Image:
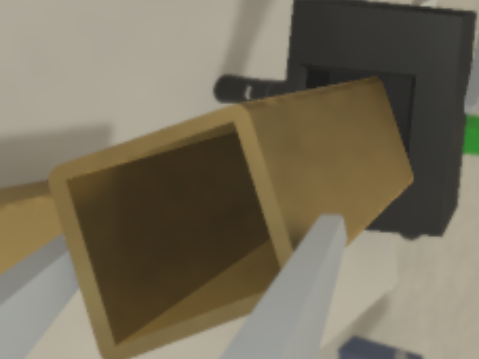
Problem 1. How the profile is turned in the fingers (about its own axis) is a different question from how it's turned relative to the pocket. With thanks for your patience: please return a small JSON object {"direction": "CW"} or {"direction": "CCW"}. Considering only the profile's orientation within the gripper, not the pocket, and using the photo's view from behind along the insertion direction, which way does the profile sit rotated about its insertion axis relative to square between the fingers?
{"direction": "CCW"}
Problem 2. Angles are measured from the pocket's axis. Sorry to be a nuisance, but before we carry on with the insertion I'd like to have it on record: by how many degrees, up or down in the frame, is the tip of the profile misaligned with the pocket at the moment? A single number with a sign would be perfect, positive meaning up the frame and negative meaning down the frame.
-5°
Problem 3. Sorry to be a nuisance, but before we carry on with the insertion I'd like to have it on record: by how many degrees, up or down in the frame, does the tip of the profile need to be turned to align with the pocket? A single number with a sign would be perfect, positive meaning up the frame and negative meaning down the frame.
+5°
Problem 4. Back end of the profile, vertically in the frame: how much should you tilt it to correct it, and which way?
5°, down
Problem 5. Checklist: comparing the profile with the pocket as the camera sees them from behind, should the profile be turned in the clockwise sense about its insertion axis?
Yes
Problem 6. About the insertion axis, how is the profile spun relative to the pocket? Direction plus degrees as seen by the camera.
CCW 25°
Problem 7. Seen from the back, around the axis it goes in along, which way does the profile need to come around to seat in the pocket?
Clockwise
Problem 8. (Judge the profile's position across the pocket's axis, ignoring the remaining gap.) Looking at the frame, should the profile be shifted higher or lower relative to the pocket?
Higher
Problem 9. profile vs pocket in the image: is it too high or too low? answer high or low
low
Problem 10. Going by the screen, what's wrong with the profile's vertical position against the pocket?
It's low
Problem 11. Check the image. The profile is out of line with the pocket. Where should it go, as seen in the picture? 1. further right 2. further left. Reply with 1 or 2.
2
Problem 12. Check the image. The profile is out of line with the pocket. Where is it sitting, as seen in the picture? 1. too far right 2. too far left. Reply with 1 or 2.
1
